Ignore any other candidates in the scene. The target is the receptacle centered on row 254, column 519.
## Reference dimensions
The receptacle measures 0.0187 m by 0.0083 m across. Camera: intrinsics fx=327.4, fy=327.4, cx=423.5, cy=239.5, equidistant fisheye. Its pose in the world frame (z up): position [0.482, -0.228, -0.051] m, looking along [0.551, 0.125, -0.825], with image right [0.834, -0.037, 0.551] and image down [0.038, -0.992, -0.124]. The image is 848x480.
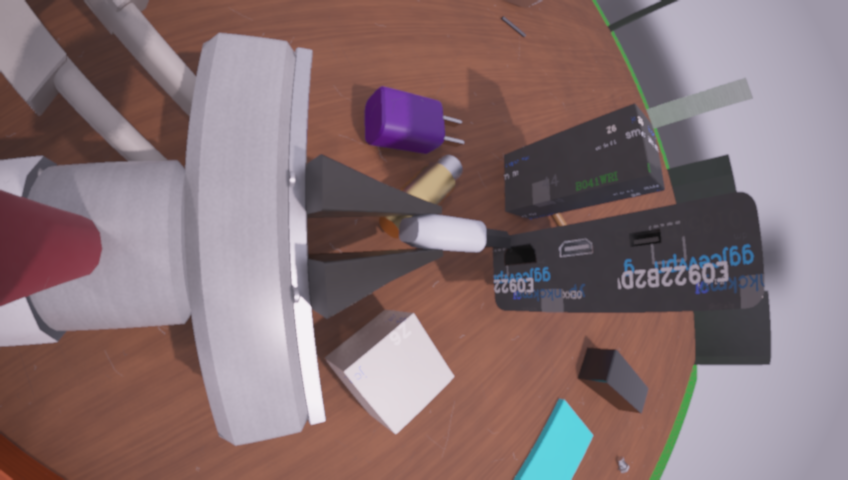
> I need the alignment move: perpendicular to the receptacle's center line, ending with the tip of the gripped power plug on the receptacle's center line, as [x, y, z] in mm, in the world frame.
[0.0, -8.3, 11.8]
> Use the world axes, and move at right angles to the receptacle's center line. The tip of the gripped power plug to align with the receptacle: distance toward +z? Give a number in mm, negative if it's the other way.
11.8
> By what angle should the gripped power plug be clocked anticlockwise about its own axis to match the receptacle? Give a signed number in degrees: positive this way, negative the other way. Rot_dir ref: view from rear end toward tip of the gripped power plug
7
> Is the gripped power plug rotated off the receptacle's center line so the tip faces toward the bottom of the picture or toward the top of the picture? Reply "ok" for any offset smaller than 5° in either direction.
ok
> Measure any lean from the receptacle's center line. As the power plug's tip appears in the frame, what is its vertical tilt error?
Tip tilted down
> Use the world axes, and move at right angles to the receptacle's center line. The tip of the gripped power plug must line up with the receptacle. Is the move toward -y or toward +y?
-y
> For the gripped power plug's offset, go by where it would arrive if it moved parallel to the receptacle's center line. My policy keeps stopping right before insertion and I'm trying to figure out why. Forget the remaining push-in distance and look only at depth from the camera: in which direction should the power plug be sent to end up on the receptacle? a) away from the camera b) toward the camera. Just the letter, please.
b
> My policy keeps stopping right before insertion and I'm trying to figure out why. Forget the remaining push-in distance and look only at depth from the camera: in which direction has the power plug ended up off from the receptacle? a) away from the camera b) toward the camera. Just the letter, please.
a
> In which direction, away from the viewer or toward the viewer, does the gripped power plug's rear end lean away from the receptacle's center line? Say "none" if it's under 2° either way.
none
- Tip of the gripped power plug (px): (496, 239)
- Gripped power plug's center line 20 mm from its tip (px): (465, 236)
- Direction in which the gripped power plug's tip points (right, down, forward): [0.82, 0.08, 0.56]
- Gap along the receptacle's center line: 2.1 mm
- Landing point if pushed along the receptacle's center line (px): (499, 239)
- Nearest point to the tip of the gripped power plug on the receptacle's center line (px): (516, 254)
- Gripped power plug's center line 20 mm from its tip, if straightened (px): (465, 237)
